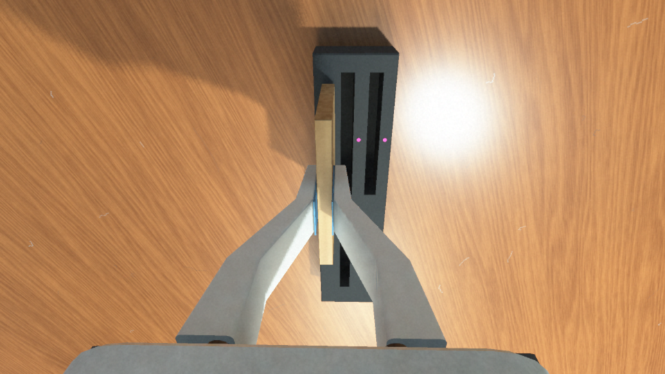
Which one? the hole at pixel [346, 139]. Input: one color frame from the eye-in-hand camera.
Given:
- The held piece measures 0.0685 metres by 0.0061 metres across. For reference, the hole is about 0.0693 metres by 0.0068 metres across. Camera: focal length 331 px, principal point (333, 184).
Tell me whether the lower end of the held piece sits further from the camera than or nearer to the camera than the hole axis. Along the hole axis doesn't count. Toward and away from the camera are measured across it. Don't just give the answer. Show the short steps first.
Leading end at (329, 148), hole at (346, 139)
Gap along the axis ≈ 1.4 mm
Pushed straight in, it lands at (329, 147)
Its miss has a component of 8.3 px further from the camera
Scale that way ≈ 1.72 px/mm
Offset = 8.3 / 1.72 = 4.8 mm
Answer: Further

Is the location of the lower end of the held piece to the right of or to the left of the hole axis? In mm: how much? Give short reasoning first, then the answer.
Leading end at (329, 148), hole at (346, 139)
Gap along the axis ≈ 1.4 mm
Pushed straight in, it lands at (329, 147)
Its miss has a component of 17.4 px to the left
Scale that way ≈ 1.86 px/mm
Offset = 17.4 / 1.86 = 9.4 mm
Answer: 9.4 mm left
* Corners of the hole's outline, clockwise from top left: (340, 72), (355, 72), (351, 194), (340, 194)
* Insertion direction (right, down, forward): [0.02, -0.51, 0.86]
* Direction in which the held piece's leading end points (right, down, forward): [0.02, -0.51, 0.86]
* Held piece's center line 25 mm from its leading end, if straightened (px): (327, 170)
